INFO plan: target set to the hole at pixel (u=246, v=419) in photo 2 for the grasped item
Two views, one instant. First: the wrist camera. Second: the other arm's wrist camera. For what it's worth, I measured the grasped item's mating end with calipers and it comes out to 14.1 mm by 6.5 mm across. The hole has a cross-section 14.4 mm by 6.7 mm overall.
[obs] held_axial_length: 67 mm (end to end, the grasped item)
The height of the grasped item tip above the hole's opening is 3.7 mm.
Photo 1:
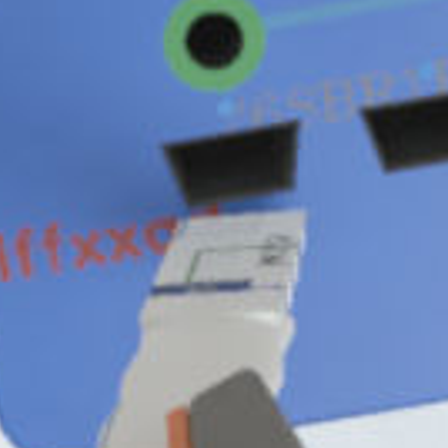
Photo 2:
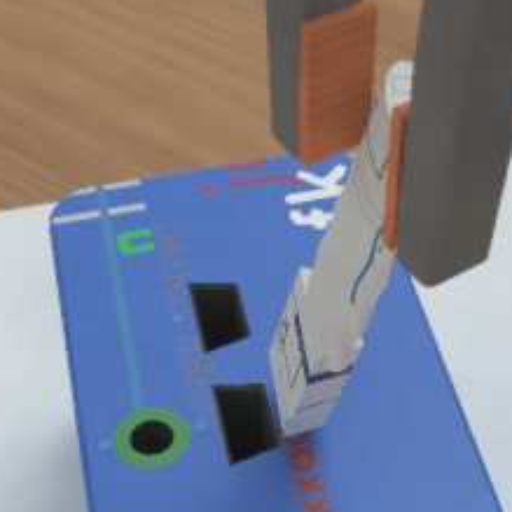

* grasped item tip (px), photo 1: (247, 239)
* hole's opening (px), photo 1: (235, 165)
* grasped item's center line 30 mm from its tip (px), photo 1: (204, 370)
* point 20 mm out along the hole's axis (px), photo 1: (249, 201)
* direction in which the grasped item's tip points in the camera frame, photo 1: [0.22, -0.46, 0.86]
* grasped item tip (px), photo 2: (296, 394)
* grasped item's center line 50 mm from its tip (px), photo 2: (378, 202)
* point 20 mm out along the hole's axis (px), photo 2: (238, 329)
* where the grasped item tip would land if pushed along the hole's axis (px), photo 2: (297, 410)
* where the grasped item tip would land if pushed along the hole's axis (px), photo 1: (245, 232)

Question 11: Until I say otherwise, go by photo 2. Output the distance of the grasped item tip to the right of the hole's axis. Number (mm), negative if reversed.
7.7

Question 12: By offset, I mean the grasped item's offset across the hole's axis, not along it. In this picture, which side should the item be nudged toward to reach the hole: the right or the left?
It should be nudged toward the left.

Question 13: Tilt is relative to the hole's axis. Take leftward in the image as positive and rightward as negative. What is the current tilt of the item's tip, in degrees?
12.0°

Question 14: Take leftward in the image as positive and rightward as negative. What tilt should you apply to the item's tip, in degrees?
-12.0°

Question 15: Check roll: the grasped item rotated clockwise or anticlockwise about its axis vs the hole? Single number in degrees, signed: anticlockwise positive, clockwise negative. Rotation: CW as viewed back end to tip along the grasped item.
-1.8

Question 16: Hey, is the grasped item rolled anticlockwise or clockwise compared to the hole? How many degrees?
clockwise, 1.8 degrees

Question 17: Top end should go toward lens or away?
away

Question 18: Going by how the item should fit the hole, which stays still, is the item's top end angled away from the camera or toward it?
The top end is angled 12.5 degrees toward the camera.

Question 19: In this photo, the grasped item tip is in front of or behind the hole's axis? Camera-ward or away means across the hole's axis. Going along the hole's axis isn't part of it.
behind

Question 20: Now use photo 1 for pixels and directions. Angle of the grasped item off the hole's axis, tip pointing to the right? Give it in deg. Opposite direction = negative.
11.9

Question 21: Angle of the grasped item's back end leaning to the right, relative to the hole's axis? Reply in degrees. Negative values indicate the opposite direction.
-11.9

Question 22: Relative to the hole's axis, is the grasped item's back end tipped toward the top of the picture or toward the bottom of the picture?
down

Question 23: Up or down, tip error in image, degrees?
Up 12.3°
